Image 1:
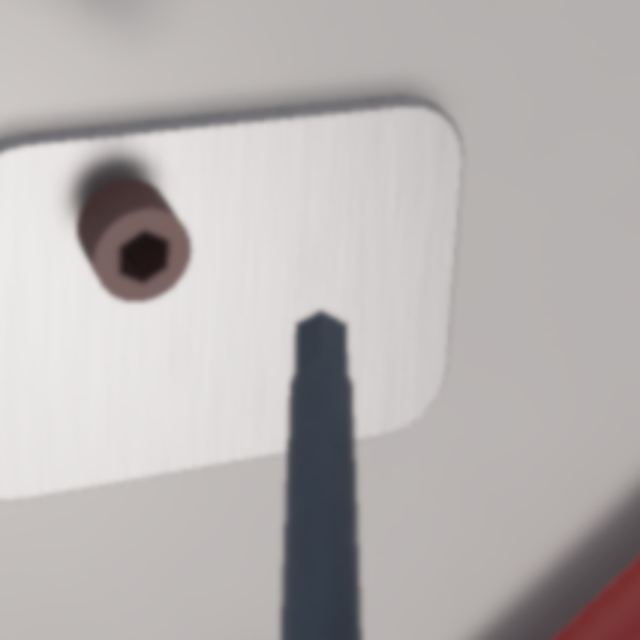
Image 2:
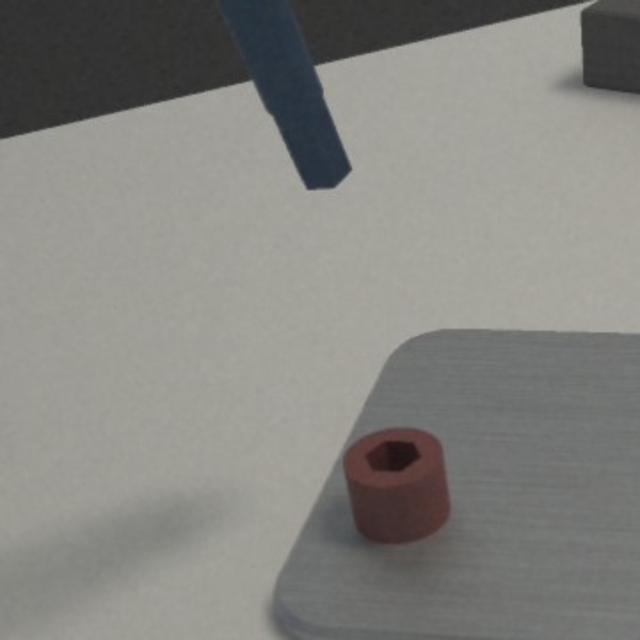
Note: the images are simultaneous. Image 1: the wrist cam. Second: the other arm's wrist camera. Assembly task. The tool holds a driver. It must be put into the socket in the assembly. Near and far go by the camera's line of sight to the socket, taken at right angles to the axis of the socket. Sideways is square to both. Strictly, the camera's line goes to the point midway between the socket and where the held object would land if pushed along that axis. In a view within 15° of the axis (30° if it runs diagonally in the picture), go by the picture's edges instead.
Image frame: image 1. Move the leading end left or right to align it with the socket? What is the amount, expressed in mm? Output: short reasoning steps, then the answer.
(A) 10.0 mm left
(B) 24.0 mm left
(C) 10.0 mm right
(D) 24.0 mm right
Leading end at (321, 335), socket at (143, 257)
Gap along the axis ≈ 29.3 mm
Pushed straight in, it lands at (221, 202)
Its miss has a component of 95.0 px right
Scale that way ≈ 9.47 px/mm
Offset = 95.0 / 9.47 = 10.0 mm
Final answer: A
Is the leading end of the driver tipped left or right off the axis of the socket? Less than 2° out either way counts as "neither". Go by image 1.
Right
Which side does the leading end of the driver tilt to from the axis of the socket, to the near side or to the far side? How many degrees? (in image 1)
Far side, 14°
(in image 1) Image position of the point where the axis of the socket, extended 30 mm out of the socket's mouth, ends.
(234, 403)
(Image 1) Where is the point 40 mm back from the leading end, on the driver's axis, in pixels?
(321, 595)
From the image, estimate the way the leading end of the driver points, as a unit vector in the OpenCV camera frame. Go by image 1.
[0.00, -0.21, 0.98]
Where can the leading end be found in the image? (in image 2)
(326, 173)
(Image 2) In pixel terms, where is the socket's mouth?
(392, 456)
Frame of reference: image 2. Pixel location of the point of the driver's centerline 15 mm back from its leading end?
(276, 55)
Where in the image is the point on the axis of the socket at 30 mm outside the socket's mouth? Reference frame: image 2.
(349, 203)
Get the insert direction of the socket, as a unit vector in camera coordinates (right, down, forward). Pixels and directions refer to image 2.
[0.05, 0.82, 0.57]
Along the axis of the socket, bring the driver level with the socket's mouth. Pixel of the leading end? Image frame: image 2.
(368, 410)
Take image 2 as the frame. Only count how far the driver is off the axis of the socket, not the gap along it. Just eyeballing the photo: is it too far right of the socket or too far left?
It's too far left.
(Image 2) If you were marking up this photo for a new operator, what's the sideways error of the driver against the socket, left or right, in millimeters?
Left, 1.8 mm
